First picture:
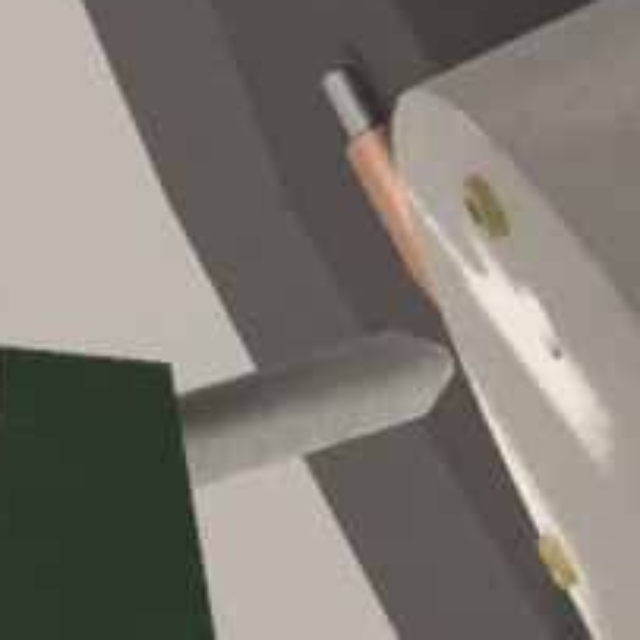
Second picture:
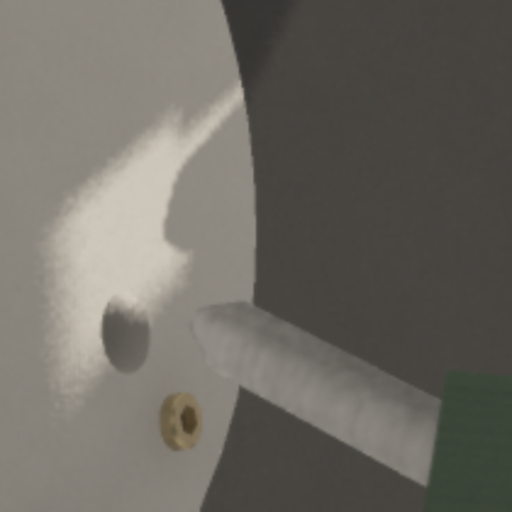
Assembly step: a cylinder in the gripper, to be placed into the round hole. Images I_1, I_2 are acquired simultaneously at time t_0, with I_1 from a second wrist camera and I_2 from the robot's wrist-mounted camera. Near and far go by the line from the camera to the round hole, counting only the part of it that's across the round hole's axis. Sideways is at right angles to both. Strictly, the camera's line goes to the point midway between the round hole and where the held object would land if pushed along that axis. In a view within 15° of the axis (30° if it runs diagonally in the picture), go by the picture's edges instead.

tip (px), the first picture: x=444, y=361
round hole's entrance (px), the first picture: x=535, y=315
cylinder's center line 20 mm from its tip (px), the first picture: x=225, y=428
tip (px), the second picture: x=197, y=319
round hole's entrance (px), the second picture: x=126, y=332
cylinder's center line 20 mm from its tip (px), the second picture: x=382, y=416
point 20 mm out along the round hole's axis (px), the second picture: x=318, y=297
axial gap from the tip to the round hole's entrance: 7.8 mm
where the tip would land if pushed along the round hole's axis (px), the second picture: x=125, y=332
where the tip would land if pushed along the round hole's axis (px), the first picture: x=536, y=316
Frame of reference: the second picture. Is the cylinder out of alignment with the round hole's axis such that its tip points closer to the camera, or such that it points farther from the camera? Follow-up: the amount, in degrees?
farther, 4°
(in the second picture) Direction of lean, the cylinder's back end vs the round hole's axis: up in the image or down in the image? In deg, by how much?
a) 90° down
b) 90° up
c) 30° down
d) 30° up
c
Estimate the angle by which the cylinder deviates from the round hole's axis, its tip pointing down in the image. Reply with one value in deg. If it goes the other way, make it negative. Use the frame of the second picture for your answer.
-30
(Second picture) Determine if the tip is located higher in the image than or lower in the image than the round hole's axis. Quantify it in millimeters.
higher, 0.1 mm
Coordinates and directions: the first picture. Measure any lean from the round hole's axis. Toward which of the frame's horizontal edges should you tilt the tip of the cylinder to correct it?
Toward the top edge
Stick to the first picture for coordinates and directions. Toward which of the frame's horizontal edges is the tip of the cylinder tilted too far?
Toward the bottom edge
